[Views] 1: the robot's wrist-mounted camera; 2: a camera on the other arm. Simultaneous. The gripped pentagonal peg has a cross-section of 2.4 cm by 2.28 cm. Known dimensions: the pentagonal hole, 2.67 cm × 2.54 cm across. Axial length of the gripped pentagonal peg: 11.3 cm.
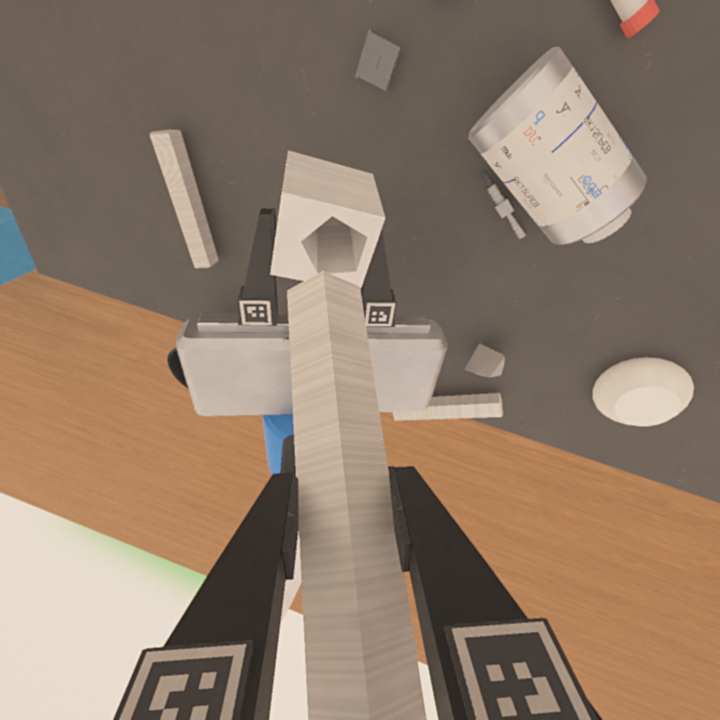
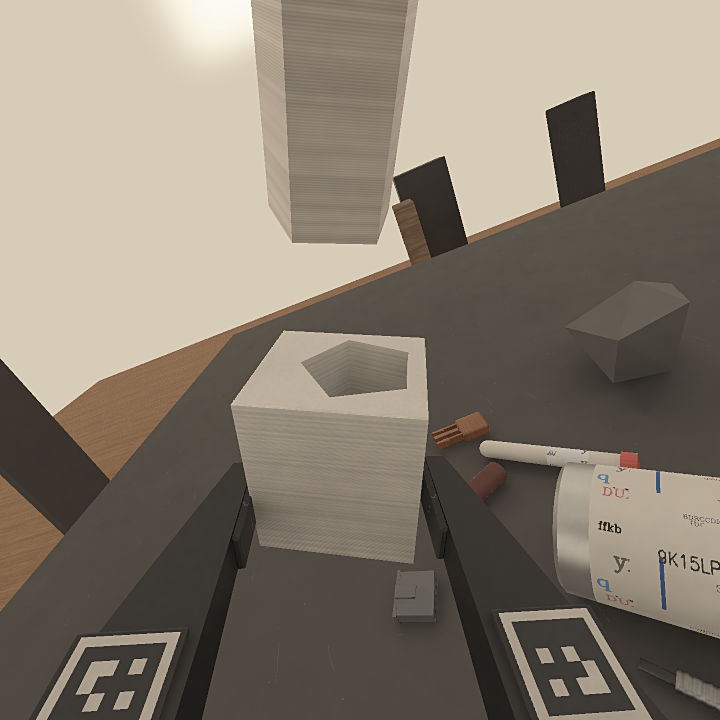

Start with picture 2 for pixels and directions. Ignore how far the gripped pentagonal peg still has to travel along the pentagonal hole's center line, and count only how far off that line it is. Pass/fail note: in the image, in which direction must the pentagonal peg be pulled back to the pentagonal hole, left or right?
Right

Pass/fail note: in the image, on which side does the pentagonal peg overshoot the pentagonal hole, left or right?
Left

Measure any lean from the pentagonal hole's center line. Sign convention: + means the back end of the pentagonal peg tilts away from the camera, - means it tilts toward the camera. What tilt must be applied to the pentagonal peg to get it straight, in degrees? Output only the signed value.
+17

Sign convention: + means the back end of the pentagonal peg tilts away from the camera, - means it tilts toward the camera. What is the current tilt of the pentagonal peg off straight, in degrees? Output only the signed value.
-17

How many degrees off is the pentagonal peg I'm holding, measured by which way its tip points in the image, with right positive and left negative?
-4°

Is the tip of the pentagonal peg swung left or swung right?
It's swung left.

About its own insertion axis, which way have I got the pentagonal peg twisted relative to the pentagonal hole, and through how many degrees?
Clockwise, through 3 degrees.

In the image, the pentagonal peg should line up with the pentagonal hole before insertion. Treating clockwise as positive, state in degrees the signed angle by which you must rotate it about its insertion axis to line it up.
-3°

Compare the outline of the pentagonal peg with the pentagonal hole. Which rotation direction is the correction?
Counterclockwise

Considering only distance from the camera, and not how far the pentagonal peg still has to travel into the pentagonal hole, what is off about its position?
It is too far from the camera

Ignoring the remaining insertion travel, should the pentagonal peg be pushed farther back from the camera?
No.
